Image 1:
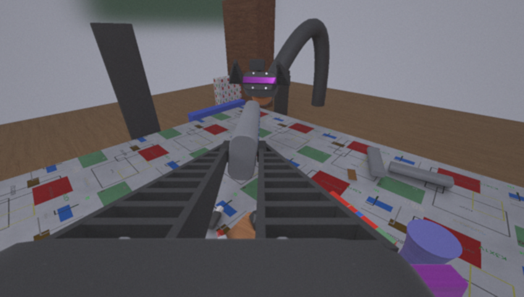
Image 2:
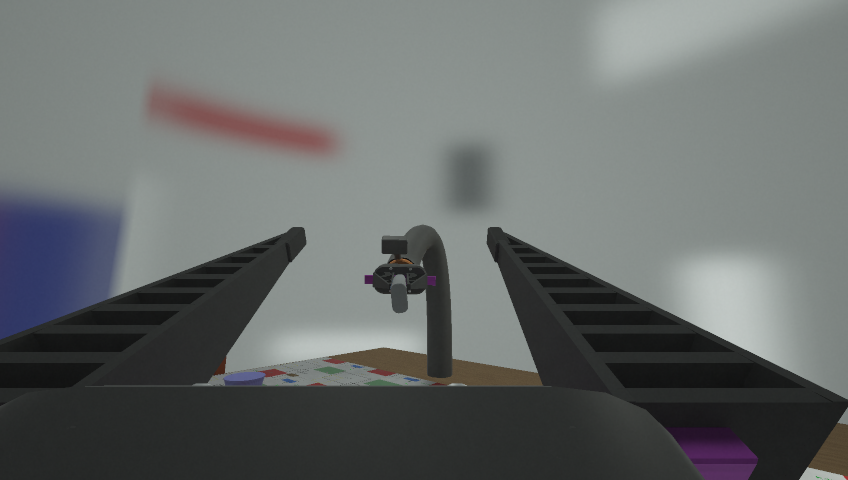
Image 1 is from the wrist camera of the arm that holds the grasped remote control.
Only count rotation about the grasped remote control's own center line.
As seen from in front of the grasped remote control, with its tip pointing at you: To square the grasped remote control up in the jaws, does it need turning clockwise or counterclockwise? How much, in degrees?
clockwise, 7°
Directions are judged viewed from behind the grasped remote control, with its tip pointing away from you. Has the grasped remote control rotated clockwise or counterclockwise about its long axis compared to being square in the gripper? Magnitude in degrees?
clockwise, 7°
